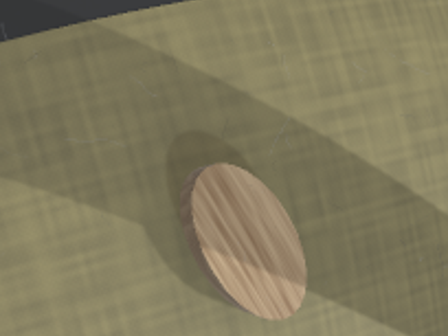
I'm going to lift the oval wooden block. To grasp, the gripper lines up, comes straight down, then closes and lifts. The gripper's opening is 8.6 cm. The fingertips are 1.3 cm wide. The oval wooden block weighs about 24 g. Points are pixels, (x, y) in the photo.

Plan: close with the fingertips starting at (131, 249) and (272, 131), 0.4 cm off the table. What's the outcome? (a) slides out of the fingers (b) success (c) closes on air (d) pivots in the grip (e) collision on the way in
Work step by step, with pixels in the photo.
Way in: clear.
The fingers overlap it by 1.1 cm from their tips.
Width at the pads: 3.4 cm
Once gripped, the pads press on it about 25° from head-on.
Weight: about 24 g
Center of mass: (244, 242), 2.9 cm horizontally from the middle of where it's gripped
The pads can hold that.
Answer: b
